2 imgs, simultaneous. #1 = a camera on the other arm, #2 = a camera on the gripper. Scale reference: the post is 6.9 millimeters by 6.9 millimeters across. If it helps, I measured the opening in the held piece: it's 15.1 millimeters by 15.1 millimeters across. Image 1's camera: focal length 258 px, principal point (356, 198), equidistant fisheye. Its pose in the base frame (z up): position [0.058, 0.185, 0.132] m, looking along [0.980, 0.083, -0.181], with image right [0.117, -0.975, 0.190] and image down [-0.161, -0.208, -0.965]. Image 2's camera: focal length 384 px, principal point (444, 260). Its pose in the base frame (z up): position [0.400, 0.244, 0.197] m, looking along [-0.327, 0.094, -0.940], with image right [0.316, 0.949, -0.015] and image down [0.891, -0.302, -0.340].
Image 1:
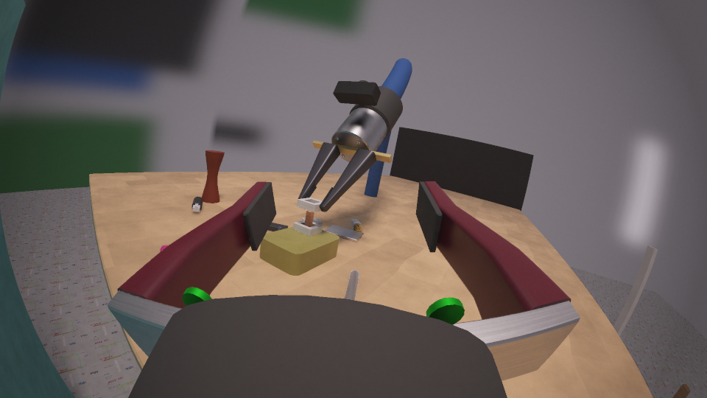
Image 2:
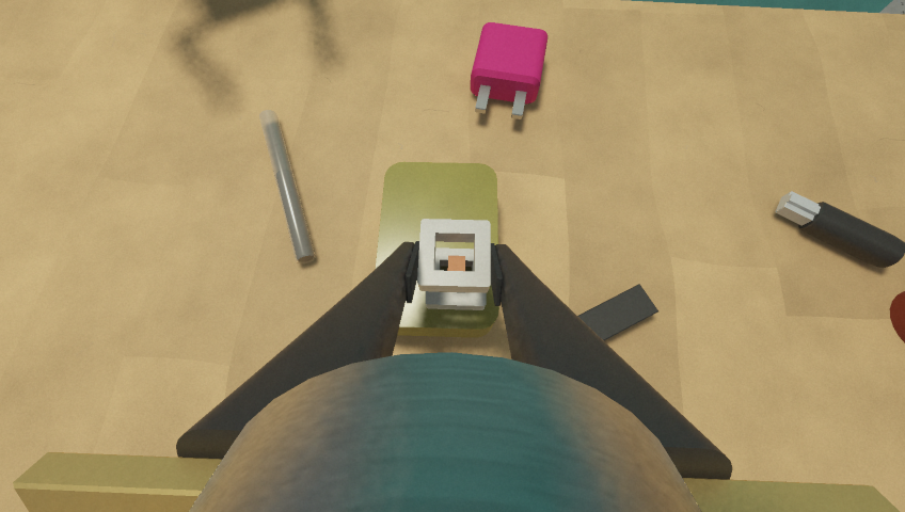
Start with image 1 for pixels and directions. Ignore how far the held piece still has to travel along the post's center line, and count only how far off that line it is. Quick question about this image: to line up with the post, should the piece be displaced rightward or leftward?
It should be displaced leftward.
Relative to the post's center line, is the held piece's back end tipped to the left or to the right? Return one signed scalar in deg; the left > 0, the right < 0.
0
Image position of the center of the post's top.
(310, 211)
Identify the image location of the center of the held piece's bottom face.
(311, 208)
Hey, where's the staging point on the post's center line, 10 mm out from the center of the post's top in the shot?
(311, 203)
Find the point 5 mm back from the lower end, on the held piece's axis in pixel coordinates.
(312, 204)
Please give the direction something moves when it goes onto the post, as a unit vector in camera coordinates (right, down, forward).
[-0.19, 0.96, 0.18]
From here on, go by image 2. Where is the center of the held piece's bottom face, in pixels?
(454, 259)
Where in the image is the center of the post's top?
(456, 263)
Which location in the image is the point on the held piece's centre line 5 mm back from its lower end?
(454, 255)
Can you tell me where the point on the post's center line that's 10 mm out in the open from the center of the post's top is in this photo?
(457, 254)
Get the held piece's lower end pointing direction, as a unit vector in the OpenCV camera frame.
[0.01, 0.34, 0.94]
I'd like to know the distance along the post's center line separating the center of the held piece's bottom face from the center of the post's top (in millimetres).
4.3 mm
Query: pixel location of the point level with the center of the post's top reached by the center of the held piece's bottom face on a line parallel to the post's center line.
(454, 263)
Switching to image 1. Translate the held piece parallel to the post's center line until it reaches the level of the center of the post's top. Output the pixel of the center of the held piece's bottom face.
(311, 211)
